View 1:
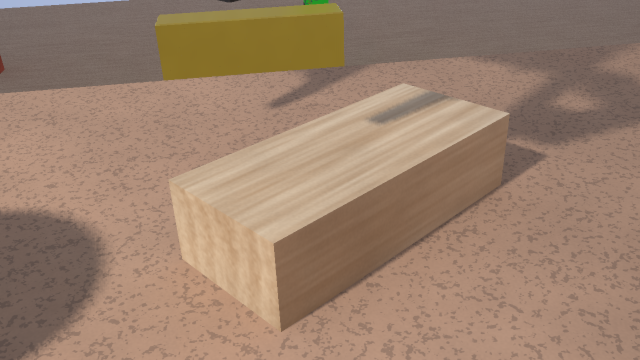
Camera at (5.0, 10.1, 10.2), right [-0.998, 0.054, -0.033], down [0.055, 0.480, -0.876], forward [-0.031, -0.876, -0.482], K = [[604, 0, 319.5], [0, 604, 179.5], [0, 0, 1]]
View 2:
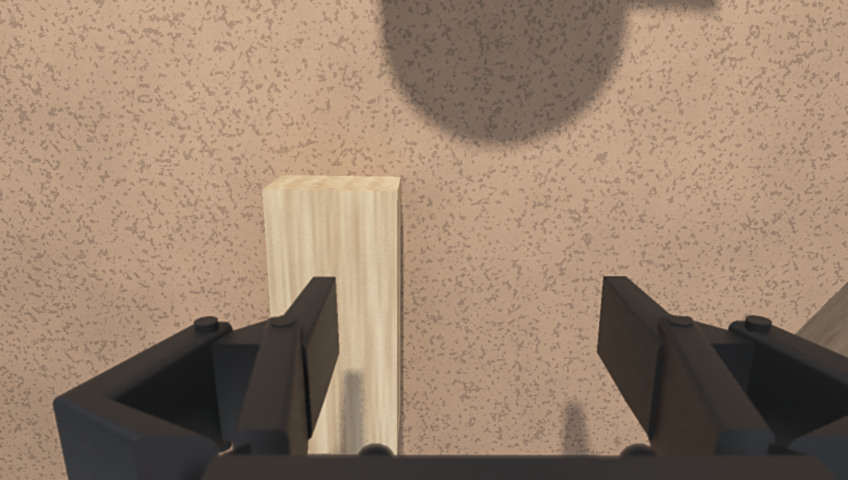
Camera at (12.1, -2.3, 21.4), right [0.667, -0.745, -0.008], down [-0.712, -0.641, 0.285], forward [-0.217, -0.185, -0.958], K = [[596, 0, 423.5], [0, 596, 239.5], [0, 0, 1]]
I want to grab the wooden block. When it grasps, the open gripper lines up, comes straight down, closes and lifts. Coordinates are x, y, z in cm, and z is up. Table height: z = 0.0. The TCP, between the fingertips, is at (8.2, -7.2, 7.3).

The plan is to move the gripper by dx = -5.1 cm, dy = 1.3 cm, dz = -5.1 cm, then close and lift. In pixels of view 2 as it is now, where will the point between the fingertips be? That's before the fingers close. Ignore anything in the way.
(334, 333)

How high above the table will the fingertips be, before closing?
2.2 cm

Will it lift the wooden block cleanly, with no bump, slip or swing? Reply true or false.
true
